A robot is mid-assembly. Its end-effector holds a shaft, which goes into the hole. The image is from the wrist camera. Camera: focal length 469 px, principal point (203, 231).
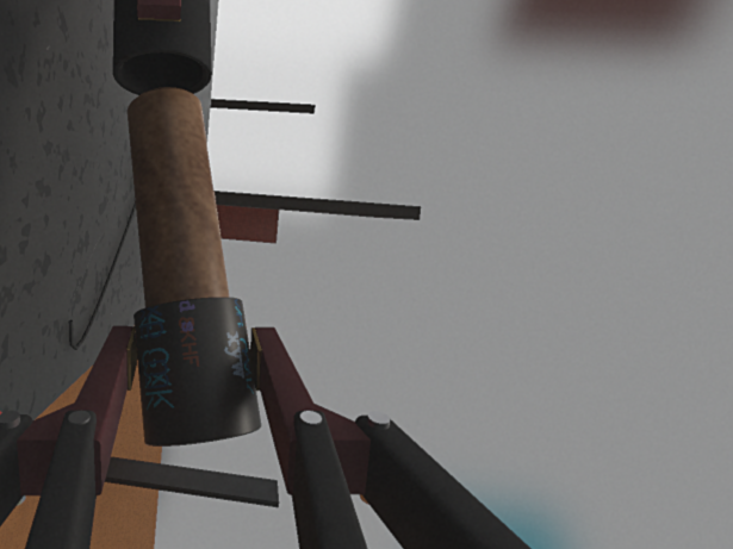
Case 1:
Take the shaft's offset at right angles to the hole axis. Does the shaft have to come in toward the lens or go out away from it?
in
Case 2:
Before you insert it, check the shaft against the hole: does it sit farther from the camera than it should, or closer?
Farther
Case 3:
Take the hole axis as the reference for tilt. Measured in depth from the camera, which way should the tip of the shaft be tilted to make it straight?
Toward the camera
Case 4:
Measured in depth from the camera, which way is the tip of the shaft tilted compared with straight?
Away from the camera
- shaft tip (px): (164, 106)
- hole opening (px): (162, 77)
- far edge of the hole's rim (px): (162, 96)
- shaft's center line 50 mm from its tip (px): (178, 229)
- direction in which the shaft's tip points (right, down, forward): [-0.13, -0.95, 0.29]
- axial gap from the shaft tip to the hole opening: 6.0 mm
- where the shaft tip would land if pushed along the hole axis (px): (164, 91)
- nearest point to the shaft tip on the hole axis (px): (162, 92)
